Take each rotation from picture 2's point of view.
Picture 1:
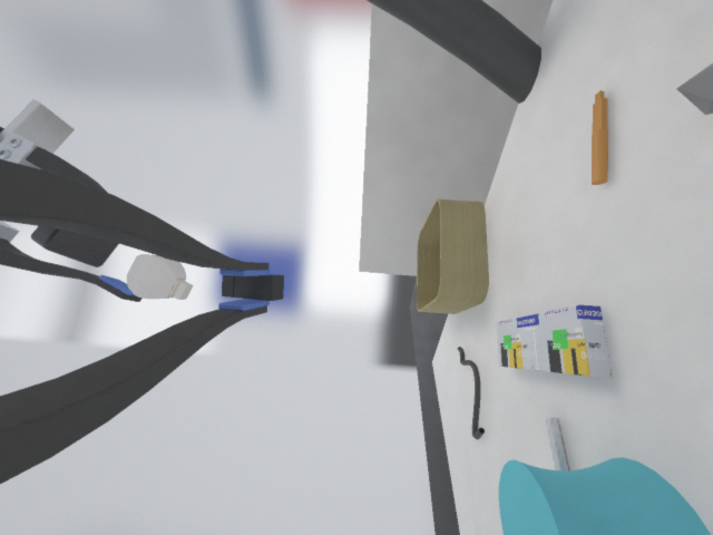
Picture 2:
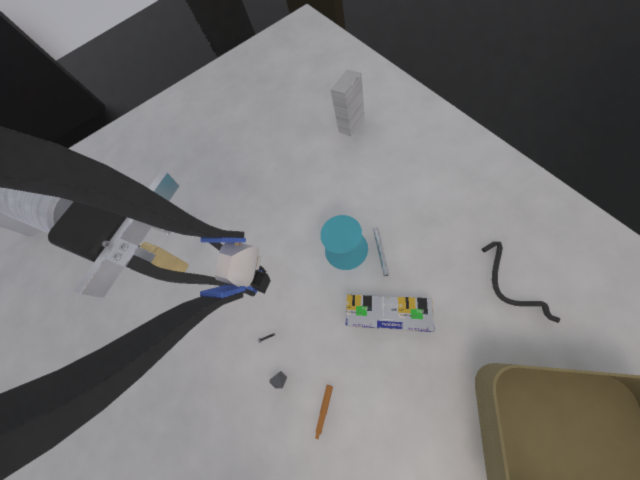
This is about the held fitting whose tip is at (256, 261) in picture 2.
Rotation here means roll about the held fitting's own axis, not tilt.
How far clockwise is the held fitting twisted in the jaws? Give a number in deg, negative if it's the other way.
12

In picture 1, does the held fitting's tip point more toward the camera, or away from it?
Toward

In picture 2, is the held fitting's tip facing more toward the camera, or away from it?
Away

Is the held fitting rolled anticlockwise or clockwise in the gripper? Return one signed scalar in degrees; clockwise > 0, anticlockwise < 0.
12
